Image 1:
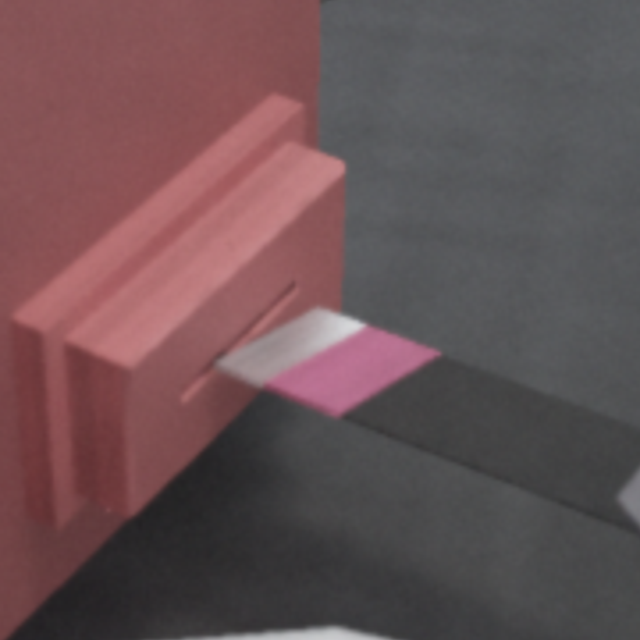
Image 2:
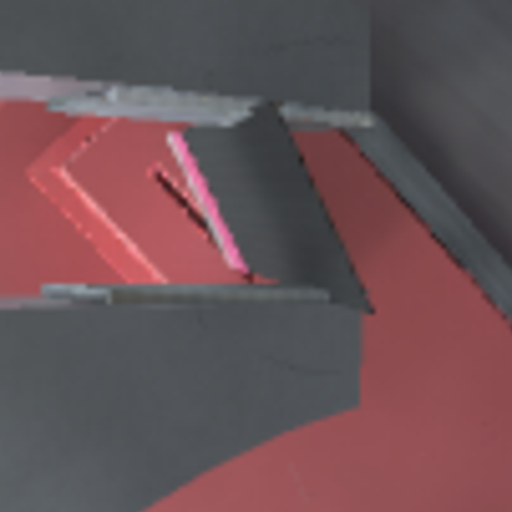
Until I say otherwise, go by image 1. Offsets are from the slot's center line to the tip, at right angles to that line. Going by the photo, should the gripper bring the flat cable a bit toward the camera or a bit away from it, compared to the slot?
A bit toward the camera, 2 mm.
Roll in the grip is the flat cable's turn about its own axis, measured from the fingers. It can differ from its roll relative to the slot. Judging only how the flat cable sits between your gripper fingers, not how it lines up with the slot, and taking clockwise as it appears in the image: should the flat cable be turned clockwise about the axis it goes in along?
Yes
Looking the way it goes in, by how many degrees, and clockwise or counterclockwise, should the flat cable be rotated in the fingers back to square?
It should be rotated 28° clockwise back to square.
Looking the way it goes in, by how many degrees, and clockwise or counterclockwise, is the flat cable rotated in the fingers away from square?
It's rotated 28° counterclockwise away from square.
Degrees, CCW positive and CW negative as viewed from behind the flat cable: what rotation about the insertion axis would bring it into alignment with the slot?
17°
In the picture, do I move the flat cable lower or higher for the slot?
Move it lower in the picture.
